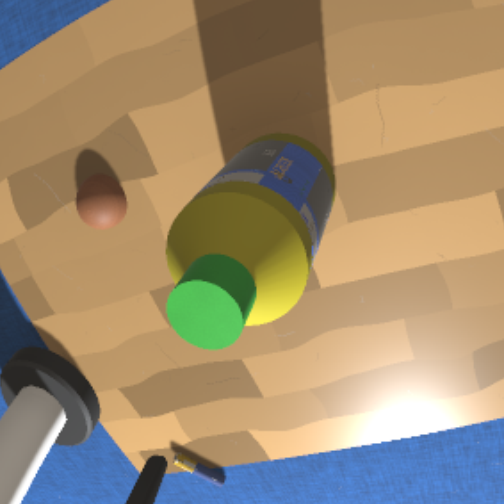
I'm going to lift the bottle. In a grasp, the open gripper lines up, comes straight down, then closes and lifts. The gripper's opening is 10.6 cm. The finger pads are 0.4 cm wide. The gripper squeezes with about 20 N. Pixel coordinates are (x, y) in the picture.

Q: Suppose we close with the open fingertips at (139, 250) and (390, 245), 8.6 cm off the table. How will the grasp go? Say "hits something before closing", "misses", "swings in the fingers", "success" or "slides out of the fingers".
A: success
